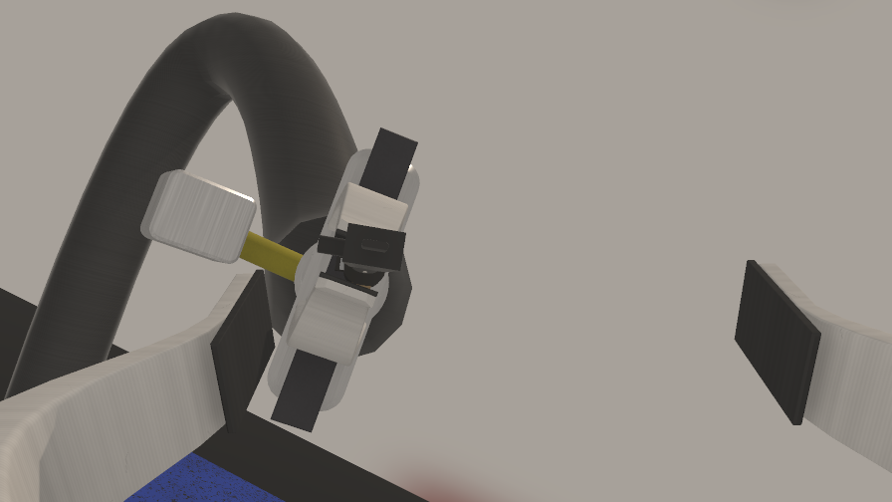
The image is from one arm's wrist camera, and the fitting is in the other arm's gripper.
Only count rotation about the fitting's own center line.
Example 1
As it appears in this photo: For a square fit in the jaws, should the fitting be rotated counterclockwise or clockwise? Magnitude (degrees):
11° clockwise

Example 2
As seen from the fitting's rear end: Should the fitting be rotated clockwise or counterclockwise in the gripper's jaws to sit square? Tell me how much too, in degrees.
11° counterclockwise

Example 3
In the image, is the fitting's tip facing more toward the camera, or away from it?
Toward

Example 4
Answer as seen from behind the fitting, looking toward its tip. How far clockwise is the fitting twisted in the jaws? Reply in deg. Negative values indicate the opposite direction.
+11

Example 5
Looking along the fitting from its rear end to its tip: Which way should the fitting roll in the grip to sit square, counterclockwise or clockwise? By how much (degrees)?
11° counterclockwise
